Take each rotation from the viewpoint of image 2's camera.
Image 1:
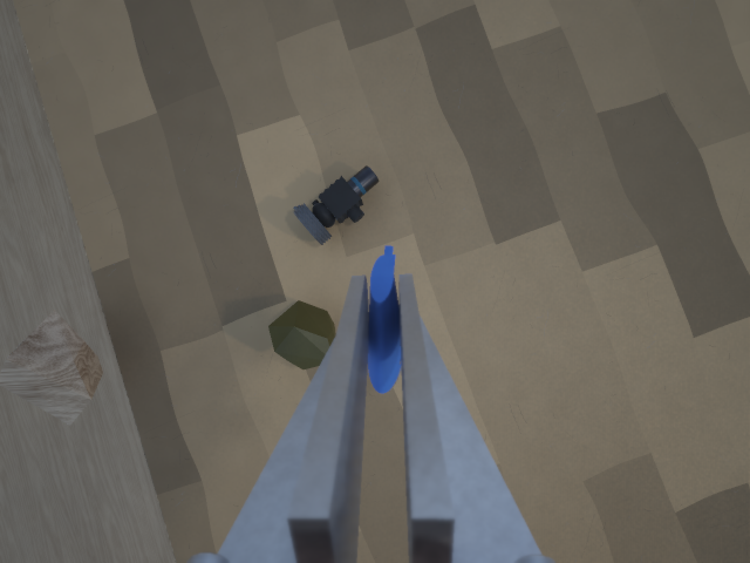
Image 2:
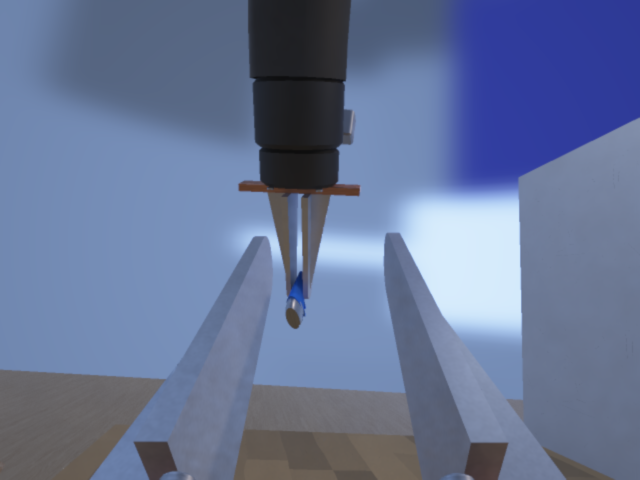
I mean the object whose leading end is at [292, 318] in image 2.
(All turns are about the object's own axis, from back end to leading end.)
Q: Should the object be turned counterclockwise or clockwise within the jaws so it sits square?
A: Clockwise
